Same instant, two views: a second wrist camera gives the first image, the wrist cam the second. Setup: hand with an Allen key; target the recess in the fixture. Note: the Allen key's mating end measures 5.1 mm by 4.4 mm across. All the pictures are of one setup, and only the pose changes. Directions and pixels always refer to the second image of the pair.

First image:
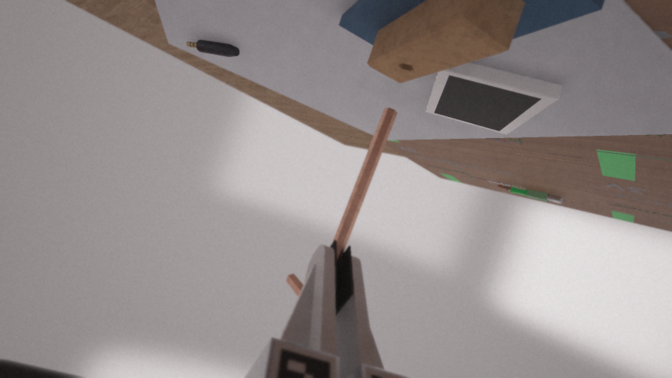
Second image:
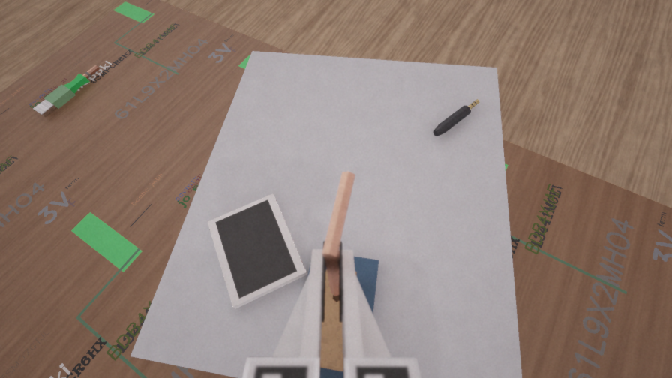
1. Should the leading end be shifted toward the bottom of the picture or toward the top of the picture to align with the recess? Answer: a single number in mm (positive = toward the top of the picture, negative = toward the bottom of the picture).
0.0
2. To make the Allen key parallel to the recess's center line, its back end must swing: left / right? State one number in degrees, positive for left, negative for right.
2
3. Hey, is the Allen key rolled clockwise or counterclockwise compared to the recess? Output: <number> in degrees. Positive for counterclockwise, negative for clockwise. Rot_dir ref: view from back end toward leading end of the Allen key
-3
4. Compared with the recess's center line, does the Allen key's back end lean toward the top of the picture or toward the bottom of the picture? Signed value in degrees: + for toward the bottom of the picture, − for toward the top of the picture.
1
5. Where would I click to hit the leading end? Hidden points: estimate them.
(335, 291)
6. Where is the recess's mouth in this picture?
(337, 296)
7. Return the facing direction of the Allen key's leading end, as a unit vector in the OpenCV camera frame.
[0.02, 0.45, 0.89]

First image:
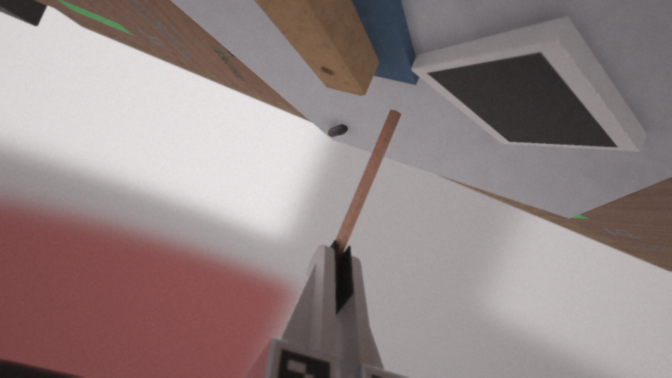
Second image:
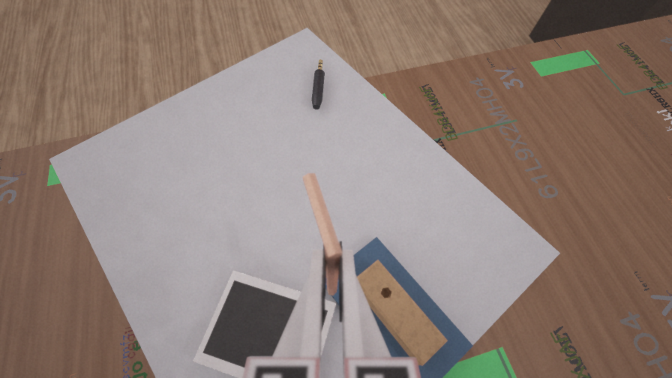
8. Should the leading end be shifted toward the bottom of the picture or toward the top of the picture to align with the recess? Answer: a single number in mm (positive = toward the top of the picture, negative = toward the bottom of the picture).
-0.6
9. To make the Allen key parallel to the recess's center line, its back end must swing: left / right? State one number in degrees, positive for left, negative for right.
0
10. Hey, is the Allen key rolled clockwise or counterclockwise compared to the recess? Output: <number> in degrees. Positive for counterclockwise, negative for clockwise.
-20
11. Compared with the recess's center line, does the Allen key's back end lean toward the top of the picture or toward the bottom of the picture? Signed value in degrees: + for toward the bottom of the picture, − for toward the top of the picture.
0
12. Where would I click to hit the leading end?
(331, 290)
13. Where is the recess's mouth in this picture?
(386, 292)
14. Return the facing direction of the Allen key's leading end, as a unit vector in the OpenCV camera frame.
[-0.01, 0.45, 0.89]

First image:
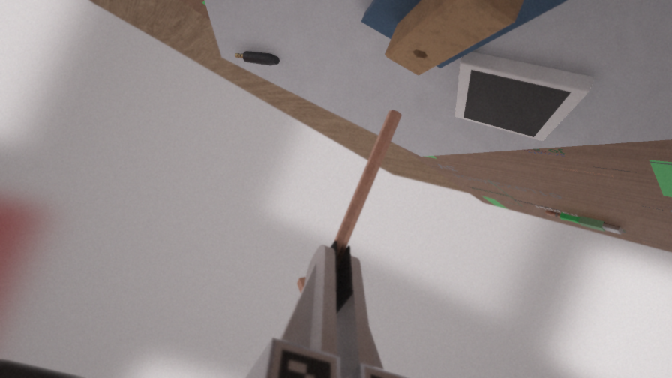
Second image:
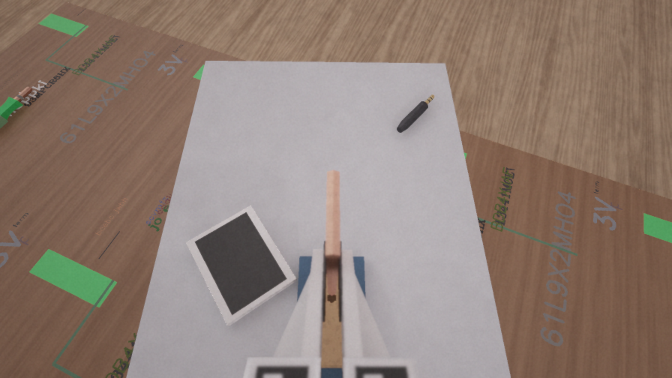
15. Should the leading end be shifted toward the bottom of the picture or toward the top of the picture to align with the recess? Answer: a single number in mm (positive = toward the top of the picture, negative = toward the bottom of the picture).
0.0
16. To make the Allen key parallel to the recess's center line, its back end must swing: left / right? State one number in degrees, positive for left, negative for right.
0
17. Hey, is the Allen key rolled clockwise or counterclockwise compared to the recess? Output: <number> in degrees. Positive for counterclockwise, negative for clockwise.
0
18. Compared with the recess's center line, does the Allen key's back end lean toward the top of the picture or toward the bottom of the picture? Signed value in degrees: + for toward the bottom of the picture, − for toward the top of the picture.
0
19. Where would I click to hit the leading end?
(331, 290)
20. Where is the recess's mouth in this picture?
(331, 297)
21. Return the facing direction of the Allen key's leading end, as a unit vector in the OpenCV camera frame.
[-0.01, 0.45, 0.89]
